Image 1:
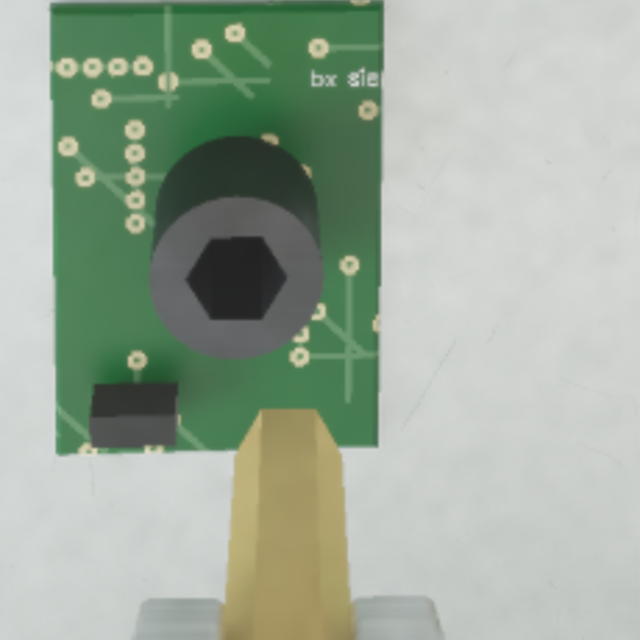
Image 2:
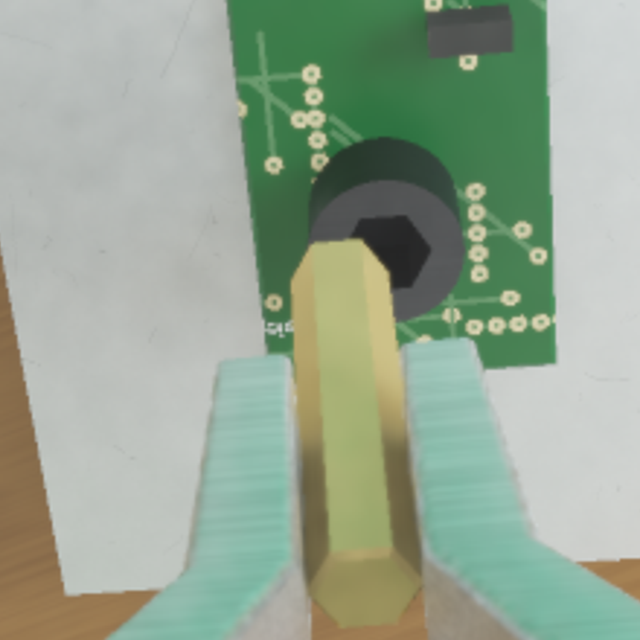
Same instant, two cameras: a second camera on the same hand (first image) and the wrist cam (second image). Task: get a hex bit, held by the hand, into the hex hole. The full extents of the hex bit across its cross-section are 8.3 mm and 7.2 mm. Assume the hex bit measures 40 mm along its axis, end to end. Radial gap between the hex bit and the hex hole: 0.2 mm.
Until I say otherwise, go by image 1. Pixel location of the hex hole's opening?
(236, 278)

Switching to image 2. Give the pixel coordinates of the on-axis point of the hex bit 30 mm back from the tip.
(358, 501)

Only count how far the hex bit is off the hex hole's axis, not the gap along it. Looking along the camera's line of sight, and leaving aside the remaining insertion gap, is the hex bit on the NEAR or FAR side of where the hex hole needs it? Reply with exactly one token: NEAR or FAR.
NEAR

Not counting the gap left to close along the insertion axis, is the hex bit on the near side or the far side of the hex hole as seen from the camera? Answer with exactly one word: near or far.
near

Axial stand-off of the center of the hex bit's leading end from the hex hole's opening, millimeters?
15 mm

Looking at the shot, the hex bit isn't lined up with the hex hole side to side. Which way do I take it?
Right

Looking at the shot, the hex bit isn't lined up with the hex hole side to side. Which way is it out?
Left

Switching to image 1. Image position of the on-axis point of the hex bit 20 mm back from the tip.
(287, 610)

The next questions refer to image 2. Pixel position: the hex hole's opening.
(385, 253)

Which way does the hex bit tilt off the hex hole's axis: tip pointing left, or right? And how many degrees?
left, 2°

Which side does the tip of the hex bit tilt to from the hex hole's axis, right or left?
left

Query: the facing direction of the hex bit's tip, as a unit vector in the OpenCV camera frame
[-0.02, -0.59, 0.81]

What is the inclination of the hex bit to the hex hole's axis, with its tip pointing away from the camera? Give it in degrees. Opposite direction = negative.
-8

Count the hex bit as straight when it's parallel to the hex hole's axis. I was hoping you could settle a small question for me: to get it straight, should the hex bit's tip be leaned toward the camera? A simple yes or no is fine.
No

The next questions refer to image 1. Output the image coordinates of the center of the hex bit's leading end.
(288, 452)

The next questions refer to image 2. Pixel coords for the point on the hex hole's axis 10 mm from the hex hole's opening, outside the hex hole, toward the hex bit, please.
(388, 300)

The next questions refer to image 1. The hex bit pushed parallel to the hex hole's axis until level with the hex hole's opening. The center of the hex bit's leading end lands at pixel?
(283, 337)

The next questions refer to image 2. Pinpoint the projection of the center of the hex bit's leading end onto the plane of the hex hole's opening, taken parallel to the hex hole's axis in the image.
(338, 203)

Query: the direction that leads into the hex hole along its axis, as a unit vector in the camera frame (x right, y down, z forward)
[0.03, -0.47, 0.88]

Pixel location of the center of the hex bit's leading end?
(339, 273)

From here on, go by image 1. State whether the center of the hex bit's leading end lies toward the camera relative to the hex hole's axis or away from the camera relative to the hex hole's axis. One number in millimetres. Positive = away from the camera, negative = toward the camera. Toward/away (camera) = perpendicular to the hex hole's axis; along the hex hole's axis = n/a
6
